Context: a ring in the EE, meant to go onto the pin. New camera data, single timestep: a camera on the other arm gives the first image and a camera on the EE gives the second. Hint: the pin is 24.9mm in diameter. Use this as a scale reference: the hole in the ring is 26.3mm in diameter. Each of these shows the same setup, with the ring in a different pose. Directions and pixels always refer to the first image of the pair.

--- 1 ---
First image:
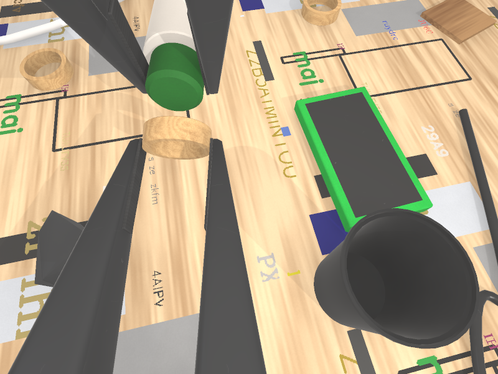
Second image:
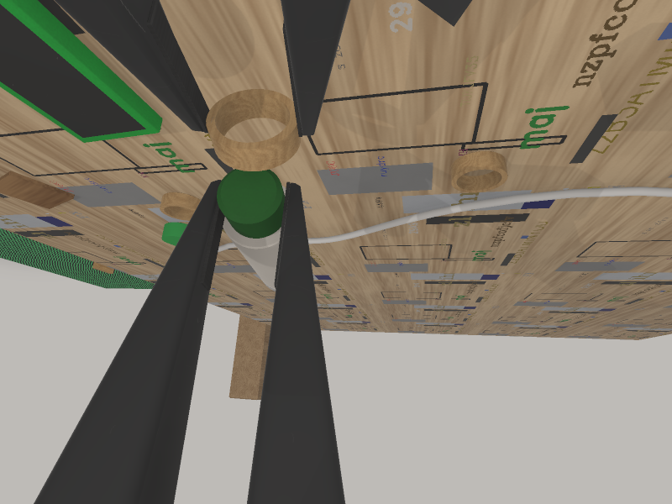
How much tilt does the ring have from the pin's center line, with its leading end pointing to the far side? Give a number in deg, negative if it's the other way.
-13.5

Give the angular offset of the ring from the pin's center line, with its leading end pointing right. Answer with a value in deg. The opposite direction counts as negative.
-4.8

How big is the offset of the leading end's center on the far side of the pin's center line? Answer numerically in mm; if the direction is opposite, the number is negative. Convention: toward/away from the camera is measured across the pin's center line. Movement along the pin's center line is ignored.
18.9

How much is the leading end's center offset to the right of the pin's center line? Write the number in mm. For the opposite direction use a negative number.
3.9

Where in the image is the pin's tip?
[174, 95]

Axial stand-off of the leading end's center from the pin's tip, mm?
4.1 mm

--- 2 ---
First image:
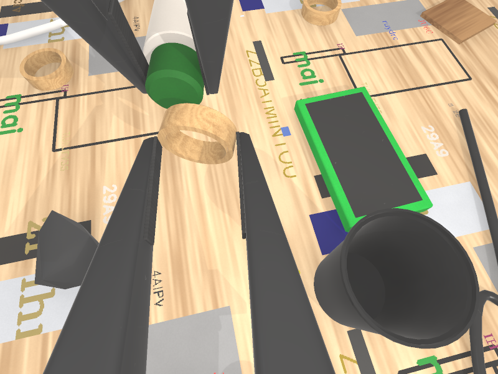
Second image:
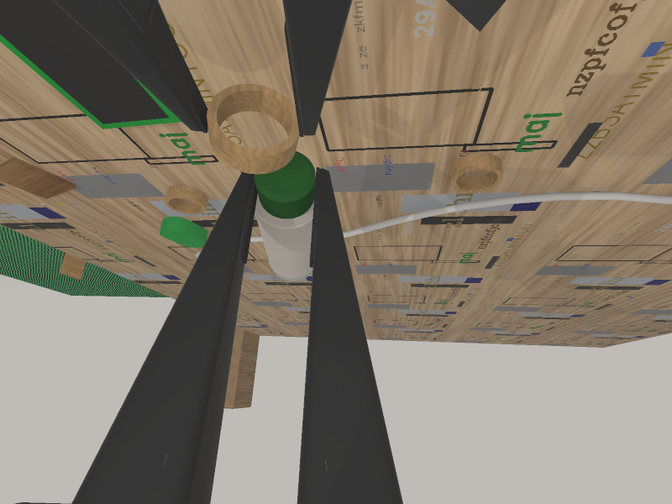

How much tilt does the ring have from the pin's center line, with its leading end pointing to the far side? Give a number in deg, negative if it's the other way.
-6.6

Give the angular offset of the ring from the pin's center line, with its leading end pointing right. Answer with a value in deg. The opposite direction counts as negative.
7.8

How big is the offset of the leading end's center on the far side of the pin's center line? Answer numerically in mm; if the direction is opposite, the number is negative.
3.6

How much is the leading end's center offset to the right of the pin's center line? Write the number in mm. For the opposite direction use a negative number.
13.0

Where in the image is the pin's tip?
[174, 95]

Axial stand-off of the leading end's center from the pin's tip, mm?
11.3 mm
